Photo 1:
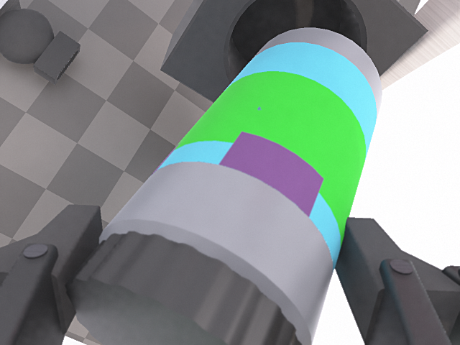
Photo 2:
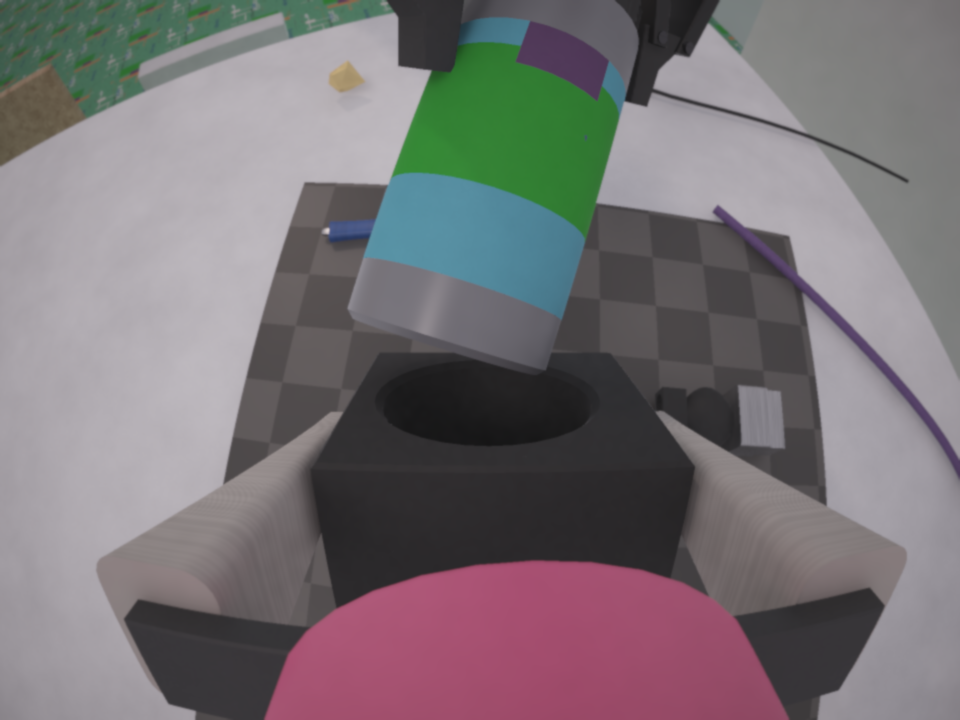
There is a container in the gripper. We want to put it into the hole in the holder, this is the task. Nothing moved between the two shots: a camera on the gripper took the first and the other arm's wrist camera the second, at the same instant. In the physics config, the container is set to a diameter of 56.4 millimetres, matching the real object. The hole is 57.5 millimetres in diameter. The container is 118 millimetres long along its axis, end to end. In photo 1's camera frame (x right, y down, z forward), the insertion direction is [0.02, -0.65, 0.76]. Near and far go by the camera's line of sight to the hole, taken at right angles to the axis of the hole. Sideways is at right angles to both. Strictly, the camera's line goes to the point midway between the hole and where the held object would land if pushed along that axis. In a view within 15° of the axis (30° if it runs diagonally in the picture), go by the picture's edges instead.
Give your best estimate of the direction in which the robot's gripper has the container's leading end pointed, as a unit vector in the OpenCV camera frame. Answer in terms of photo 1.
[0.41, -0.63, 0.66]
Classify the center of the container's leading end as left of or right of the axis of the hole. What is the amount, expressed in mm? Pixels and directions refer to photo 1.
3.2 mm right
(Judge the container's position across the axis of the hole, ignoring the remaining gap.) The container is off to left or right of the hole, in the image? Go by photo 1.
Right
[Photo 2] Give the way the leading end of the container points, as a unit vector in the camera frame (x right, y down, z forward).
[-0.30, 0.95, 0.04]
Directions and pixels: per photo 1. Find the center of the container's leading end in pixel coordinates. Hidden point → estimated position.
[312, 92]
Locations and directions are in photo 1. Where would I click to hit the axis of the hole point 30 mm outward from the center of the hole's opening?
[303, 90]
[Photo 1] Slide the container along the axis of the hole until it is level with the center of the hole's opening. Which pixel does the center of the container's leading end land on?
[307, 78]
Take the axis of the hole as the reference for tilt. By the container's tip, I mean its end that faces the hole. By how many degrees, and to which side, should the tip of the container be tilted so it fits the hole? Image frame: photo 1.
23° to the left
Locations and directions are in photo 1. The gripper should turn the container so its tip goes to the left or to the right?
So the tip goes to the left.
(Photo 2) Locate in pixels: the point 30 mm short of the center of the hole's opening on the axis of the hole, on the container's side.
[487, 286]
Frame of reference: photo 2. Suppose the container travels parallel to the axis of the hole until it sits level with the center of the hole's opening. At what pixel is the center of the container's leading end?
[445, 389]
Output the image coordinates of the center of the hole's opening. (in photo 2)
[487, 394]
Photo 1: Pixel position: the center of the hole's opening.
[294, 57]
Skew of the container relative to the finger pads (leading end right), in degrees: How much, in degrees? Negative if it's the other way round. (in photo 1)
23
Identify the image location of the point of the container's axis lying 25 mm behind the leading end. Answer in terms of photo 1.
[294, 124]
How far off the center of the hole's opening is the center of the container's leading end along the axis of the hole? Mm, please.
12.7 mm
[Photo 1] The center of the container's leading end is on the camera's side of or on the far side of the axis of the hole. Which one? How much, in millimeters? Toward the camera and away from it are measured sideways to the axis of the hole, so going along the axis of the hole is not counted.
12.0 mm to the far side
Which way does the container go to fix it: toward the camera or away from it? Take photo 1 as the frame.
Toward the camera, 12.0 mm.
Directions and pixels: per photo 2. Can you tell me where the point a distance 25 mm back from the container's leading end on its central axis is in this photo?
[471, 259]
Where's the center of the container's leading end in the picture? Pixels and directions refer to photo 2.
[444, 346]
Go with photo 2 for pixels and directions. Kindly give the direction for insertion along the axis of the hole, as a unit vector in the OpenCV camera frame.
[0.00, 0.95, 0.31]
